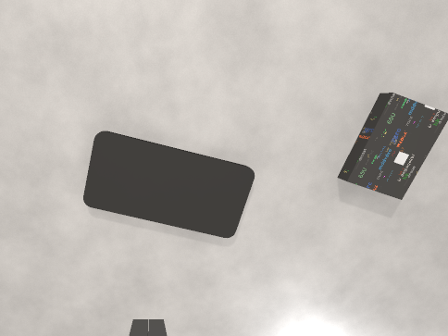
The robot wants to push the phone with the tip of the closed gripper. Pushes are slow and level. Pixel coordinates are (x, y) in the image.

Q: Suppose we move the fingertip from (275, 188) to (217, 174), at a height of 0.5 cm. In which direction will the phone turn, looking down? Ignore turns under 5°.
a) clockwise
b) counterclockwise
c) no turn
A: b
